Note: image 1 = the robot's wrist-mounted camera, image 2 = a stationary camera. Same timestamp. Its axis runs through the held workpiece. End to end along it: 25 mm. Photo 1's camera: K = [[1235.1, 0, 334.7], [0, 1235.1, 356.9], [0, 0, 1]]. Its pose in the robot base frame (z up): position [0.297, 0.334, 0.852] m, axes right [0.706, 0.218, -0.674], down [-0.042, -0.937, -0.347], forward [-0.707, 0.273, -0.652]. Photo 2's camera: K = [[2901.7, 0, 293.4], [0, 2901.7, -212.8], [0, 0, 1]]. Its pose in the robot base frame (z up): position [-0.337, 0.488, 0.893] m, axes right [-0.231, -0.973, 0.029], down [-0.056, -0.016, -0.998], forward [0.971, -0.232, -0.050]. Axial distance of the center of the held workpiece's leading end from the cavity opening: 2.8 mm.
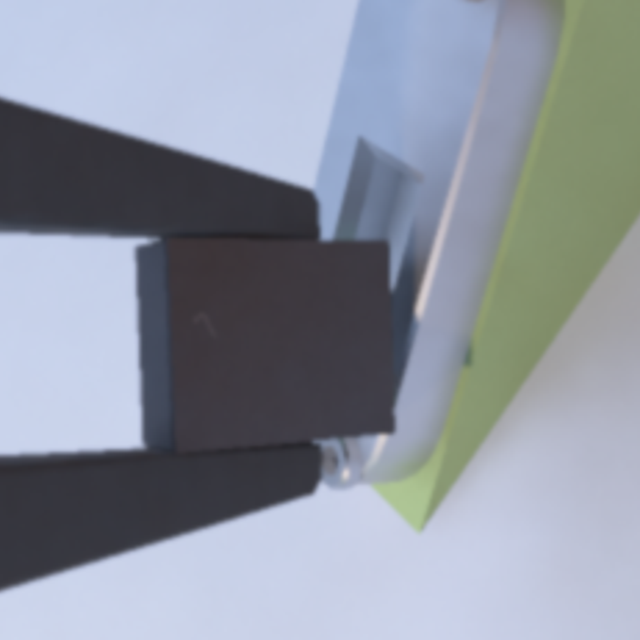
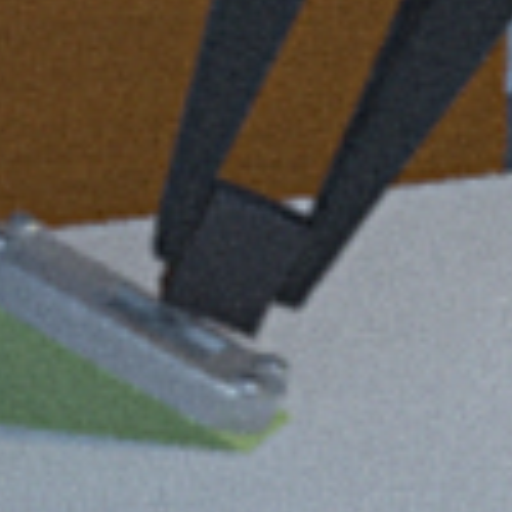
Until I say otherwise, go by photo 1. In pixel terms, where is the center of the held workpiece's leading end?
[373, 337]

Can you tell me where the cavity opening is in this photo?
[362, 261]

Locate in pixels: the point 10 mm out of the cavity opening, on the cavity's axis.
[286, 258]

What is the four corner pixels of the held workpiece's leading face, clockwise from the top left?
[350, 245], [391, 239], [397, 433], [356, 429]

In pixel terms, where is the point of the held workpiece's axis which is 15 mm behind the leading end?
[247, 342]

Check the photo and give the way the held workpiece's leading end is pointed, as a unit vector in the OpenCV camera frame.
[0.87, -0.04, 0.48]

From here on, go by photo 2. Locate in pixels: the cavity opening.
[160, 321]

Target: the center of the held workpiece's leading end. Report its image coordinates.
[204, 311]

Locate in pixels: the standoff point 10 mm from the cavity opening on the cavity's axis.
[181, 275]

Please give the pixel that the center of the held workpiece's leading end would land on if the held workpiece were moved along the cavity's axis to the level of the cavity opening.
[199, 323]

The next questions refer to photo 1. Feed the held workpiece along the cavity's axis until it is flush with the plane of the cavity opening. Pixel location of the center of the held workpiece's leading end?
[394, 337]

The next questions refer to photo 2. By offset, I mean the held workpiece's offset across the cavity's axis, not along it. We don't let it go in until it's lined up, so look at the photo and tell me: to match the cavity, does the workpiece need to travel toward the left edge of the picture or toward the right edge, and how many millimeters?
Toward the left edge, 6.9 mm

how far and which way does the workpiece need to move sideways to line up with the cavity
6.9 mm left

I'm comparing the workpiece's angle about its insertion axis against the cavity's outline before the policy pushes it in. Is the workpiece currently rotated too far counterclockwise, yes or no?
Yes.

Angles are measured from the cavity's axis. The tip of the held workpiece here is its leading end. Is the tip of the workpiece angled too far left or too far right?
Too far left

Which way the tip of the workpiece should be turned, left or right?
It should be turned to the right.

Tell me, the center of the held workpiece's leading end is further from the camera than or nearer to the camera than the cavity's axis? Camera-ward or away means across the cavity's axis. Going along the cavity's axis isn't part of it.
Further

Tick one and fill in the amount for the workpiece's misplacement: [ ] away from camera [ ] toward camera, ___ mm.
Away from camera, 7.9 mm

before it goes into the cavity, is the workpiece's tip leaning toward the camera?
no

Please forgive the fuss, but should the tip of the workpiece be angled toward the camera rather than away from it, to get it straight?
Yes

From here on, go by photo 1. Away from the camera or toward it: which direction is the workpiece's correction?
Away from the camera.

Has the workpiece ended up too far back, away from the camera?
No

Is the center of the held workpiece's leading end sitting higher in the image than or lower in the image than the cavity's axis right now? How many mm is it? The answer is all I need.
Lower, 8.3 mm

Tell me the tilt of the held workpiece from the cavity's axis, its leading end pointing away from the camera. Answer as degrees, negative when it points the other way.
-4.1

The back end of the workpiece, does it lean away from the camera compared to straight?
Yes
